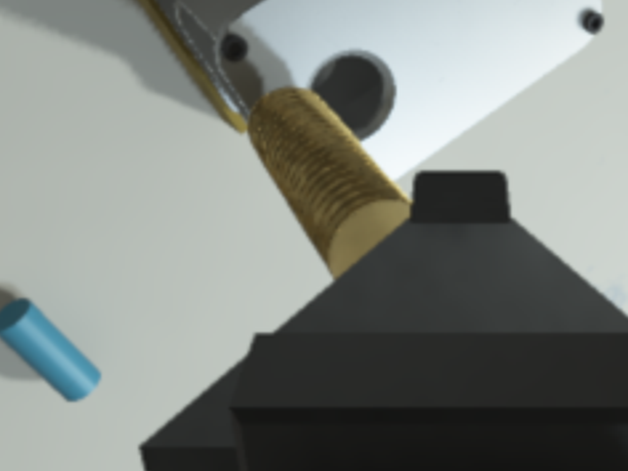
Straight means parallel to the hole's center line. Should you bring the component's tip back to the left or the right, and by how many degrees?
The left, 4°
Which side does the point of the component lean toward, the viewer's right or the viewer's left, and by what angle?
The viewer's right, 4°
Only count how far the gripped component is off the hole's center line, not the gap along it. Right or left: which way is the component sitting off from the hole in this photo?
left
